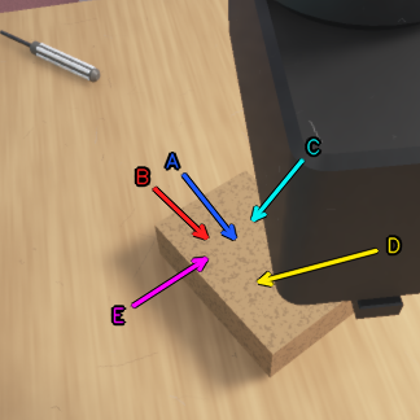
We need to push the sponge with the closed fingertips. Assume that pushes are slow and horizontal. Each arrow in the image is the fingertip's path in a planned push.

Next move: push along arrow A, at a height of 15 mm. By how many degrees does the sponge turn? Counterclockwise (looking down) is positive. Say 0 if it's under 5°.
0
